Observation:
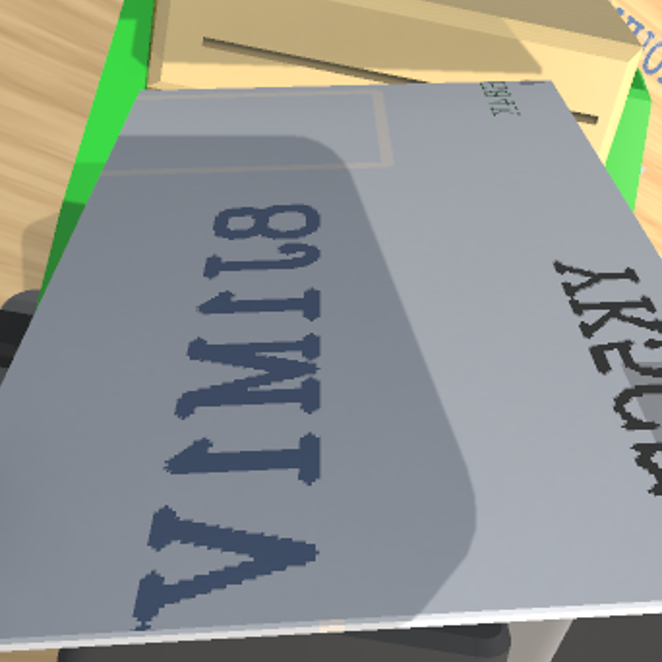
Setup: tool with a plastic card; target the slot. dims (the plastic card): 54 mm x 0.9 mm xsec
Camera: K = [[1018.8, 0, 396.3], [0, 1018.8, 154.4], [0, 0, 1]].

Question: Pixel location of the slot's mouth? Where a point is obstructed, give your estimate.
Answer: (403, 82)
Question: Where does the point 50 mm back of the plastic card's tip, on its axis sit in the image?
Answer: (362, 284)
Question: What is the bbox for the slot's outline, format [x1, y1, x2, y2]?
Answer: [209, 38, 591, 123]
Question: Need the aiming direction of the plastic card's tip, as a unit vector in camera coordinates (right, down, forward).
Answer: [-0.07, -0.40, 0.91]
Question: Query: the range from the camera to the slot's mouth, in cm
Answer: 13.8 cm
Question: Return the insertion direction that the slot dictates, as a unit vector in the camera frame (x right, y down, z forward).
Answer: [-0.01, -0.41, 0.91]
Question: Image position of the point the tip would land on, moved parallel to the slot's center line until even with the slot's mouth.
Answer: (348, 79)
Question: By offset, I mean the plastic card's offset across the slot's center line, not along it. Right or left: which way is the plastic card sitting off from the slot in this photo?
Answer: left
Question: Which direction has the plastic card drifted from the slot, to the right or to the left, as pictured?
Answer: It has drifted to the left.
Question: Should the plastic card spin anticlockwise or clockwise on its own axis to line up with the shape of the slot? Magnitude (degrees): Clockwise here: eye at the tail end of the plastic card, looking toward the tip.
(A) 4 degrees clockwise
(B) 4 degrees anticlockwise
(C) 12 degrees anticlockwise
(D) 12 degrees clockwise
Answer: D
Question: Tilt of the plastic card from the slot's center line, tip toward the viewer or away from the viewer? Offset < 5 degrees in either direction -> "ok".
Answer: ok
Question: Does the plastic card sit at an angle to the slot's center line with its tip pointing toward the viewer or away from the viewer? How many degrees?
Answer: 0 degrees
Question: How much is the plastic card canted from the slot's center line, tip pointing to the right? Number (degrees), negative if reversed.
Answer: -3
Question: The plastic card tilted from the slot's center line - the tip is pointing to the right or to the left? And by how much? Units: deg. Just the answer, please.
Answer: left, 3 degrees
